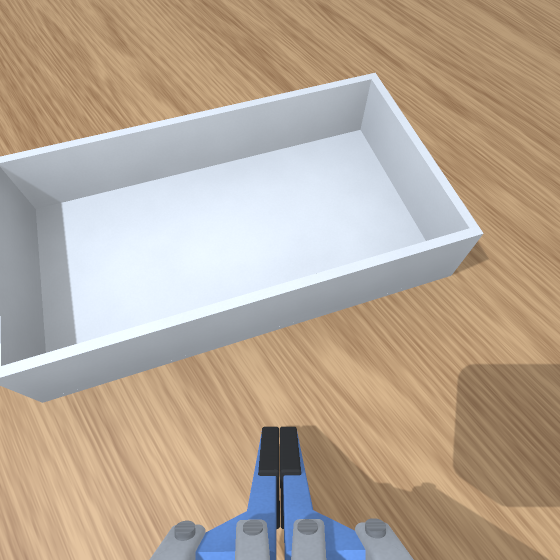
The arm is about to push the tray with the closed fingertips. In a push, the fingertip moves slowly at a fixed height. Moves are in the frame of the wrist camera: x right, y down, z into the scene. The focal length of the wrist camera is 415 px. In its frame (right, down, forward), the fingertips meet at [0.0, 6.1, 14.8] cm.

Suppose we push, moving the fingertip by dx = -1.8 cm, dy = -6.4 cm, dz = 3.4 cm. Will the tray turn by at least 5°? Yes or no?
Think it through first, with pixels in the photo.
The push goes from [279, 450] to [239, 273].
In the photo, it goes mostly up.
The center of mass is at [228, 227].
The push's line passes through the center of mass.
Pushing up, through the center of mass, slides it with almost no turn.
Answer: No

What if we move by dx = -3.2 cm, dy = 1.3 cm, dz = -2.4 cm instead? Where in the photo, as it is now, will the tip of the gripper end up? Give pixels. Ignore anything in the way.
[172, 527]

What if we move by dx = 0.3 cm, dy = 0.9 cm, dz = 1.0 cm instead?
[287, 464]
